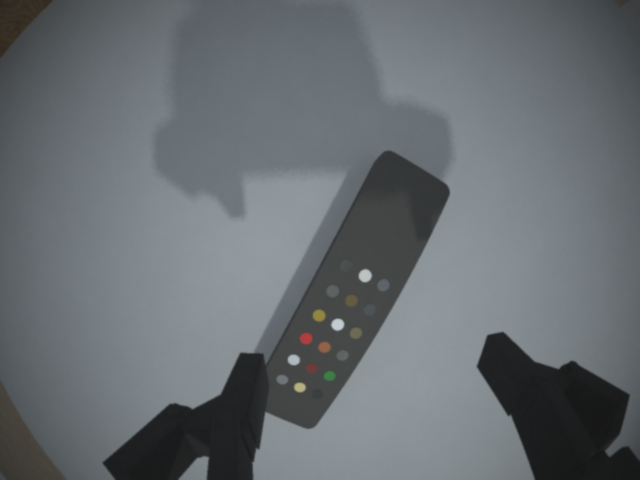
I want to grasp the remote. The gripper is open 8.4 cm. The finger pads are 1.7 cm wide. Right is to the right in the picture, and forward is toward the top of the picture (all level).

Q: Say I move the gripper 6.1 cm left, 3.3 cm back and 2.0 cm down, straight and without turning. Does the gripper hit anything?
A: No

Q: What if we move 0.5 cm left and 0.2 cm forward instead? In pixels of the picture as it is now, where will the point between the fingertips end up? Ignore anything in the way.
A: [368, 361]

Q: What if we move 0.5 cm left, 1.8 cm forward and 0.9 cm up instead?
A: [375, 329]

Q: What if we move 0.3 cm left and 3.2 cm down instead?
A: [362, 334]

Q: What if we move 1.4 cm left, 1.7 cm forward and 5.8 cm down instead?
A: [334, 287]

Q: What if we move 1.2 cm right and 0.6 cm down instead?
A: [408, 356]

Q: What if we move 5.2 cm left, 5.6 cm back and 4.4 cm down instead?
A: [267, 413]

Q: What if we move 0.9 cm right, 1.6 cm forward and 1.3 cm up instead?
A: [422, 337]

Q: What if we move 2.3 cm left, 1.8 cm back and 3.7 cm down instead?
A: [319, 365]
